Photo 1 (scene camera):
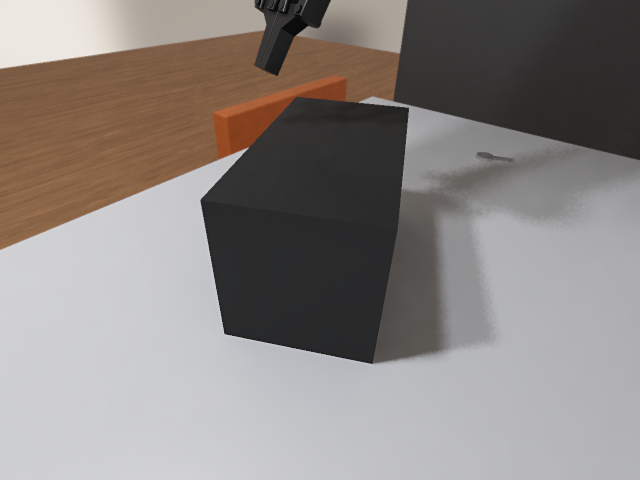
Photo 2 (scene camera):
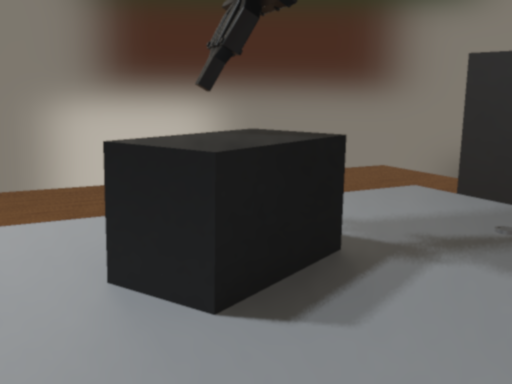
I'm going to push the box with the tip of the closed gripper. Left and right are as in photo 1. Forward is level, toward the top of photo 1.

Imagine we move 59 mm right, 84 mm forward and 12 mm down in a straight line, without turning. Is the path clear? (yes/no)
yes
